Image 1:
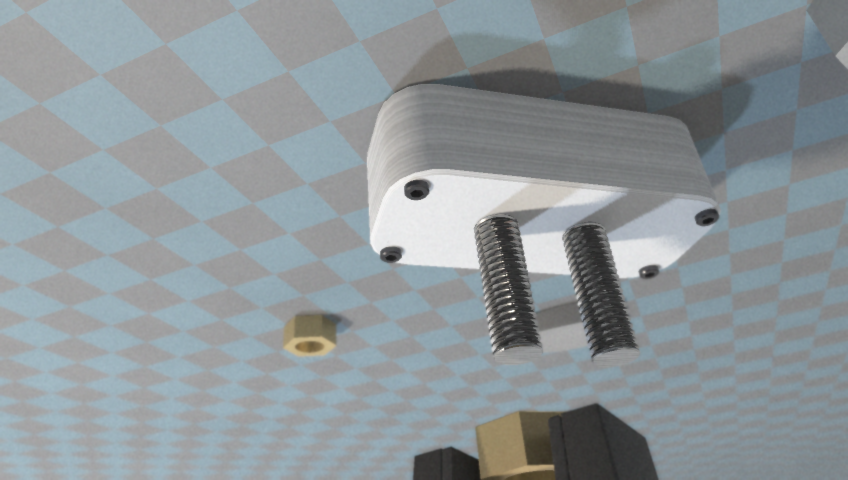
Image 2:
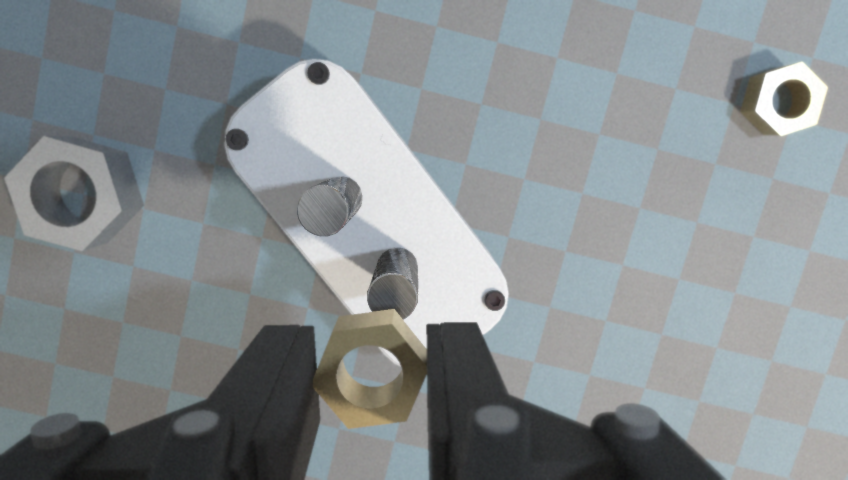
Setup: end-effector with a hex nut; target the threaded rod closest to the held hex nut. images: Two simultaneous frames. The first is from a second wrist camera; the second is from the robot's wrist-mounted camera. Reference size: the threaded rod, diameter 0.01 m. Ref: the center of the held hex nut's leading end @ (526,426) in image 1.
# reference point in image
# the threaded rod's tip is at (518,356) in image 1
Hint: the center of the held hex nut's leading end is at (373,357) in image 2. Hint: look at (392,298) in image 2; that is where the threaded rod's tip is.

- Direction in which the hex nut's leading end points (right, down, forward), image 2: [-0.01, -0.17, 0.99]
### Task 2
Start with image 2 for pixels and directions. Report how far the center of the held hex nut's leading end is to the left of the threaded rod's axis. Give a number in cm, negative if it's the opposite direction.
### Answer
0.1
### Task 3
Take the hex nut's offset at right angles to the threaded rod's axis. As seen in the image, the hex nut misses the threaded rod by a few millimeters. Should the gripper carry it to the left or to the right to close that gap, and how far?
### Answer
To the right, 1 mm
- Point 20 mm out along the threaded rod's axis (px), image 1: (537,463)
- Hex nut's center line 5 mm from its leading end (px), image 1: (531,456)
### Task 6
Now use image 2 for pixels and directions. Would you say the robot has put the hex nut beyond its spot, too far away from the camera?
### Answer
Yes
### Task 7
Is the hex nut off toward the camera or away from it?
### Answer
away
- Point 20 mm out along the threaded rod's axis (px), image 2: (386,328)
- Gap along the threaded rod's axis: 1.5 cm
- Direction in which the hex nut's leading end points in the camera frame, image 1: [-0.07, -0.83, 0.55]
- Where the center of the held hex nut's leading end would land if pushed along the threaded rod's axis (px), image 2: (379,330)
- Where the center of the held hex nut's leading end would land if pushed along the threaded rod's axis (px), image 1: (512,342)
